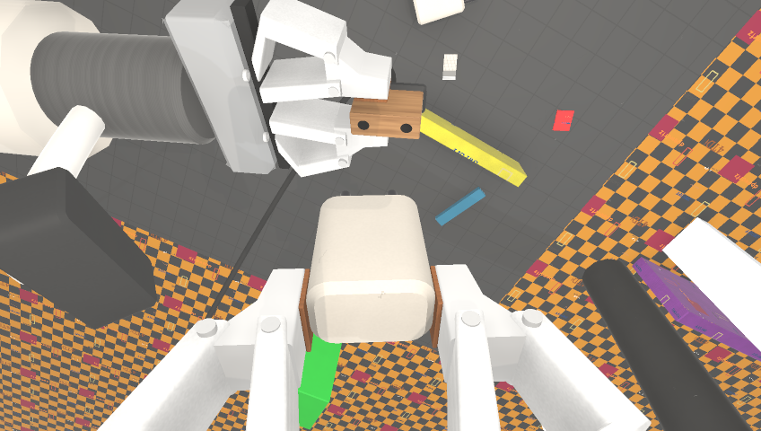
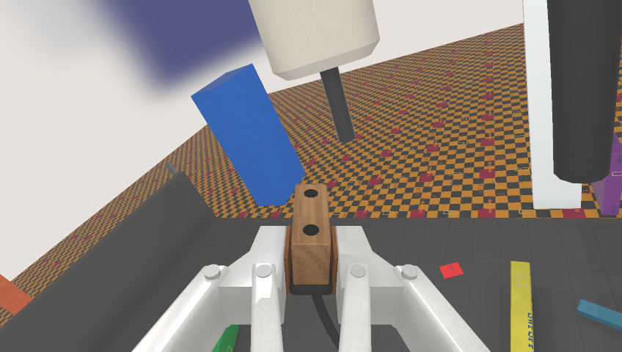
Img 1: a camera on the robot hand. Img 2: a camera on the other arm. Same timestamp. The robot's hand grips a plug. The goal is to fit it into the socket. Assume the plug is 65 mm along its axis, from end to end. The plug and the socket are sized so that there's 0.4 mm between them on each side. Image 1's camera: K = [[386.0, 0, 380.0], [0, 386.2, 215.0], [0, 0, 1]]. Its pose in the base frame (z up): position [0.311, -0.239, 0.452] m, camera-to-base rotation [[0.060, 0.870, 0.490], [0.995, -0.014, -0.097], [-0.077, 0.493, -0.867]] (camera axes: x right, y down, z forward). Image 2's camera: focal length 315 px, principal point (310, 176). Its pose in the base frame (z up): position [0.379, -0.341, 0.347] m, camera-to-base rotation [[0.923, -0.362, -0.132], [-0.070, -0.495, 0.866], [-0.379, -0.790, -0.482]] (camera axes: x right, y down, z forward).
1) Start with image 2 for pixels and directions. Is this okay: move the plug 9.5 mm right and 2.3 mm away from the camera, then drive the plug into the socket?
No. That move goes the wrong way. Tilt the plug's rear end 17° right and 9° toward the camera, pivoting on its tip. Move the plug 9.5 mm left and 2.3 mm away from the camera. Then guide it straight in.
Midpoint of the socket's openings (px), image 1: (384, 126)
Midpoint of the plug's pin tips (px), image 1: (368, 194)
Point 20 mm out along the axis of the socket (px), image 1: (378, 158)
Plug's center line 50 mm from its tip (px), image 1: (370, 280)
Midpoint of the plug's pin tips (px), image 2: (344, 129)
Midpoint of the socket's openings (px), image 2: (311, 210)
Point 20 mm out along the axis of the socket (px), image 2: (311, 160)
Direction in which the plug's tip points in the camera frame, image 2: [0.29, 0.87, 0.40]
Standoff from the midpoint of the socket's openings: 31.7 mm
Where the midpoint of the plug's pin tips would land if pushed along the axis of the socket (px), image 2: (339, 215)
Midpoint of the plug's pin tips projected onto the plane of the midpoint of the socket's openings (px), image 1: (378, 142)

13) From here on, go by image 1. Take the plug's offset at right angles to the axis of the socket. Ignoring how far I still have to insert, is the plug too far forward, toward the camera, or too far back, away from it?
It's too far back.

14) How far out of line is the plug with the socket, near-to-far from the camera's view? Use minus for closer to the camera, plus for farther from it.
+9.7 mm

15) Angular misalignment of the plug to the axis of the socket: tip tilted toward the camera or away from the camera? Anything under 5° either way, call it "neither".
Away
